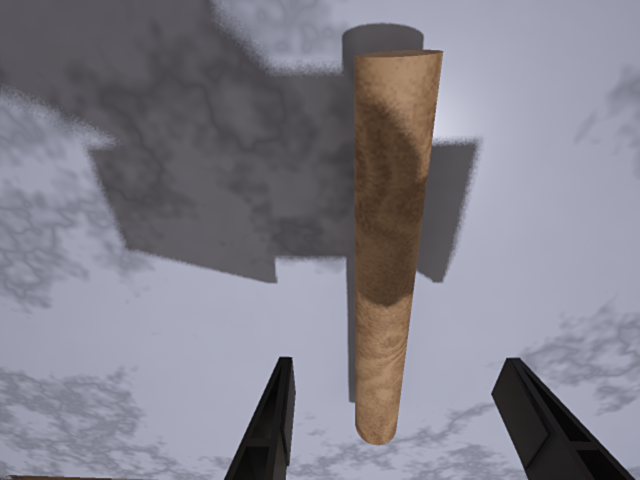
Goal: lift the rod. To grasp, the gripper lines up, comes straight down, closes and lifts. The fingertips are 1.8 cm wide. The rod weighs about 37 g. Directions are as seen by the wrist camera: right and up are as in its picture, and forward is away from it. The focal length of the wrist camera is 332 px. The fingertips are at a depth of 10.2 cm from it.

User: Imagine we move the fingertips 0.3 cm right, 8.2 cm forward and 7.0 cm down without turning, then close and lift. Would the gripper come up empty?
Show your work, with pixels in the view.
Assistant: Open fingertips: (311, 442) and (423, 443)
Their height above the table: 1.1 cm
Way in: clear.
Between the pads: nothing. They close 1.0 cm to the side of it.
Answer: Yes.
